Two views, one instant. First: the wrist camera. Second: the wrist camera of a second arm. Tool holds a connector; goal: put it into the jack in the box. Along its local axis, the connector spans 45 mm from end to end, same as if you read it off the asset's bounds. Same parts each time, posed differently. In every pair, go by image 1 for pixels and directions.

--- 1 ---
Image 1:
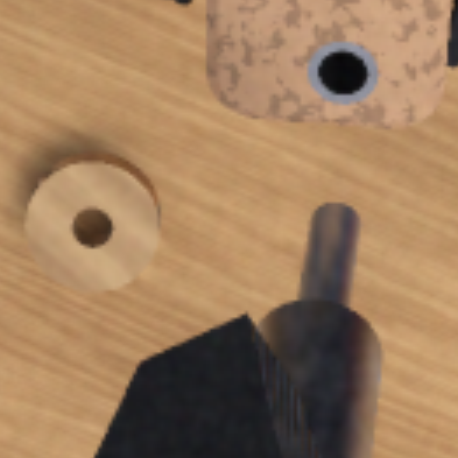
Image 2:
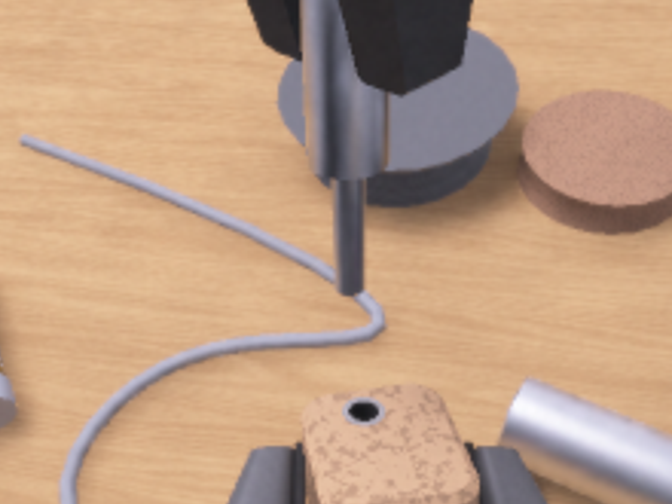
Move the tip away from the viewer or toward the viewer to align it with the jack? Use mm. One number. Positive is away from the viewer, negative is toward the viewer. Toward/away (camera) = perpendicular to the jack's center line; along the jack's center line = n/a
-3
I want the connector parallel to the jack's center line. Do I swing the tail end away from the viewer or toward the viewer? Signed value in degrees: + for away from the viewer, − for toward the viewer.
0
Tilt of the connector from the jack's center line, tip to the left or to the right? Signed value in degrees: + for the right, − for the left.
0
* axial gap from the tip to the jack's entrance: 18 mm

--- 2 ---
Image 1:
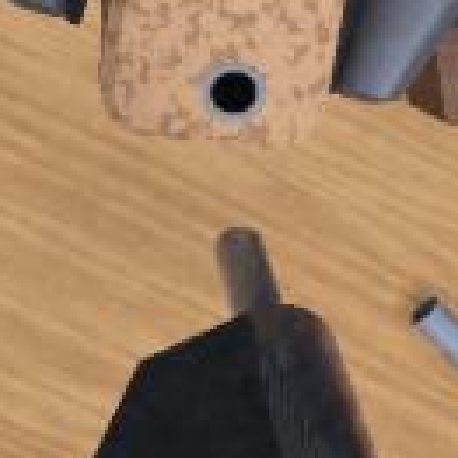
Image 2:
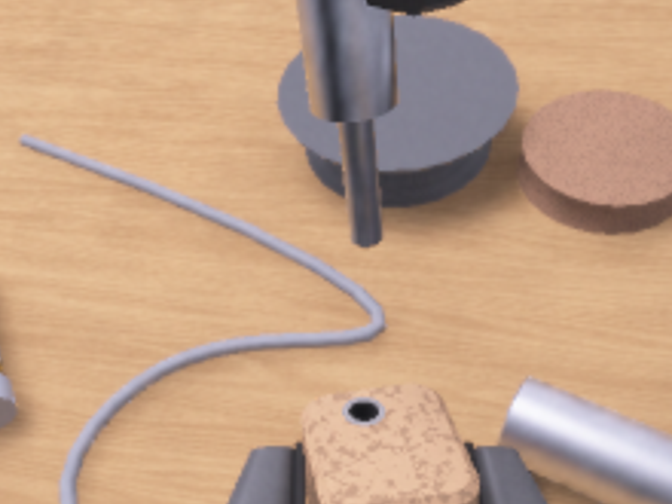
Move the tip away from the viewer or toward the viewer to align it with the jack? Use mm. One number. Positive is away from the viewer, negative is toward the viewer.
0
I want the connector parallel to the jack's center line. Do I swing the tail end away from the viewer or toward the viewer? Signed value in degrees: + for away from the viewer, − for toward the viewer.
2
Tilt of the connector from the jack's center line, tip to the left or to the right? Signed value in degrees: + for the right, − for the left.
-6
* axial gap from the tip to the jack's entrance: 26 mm
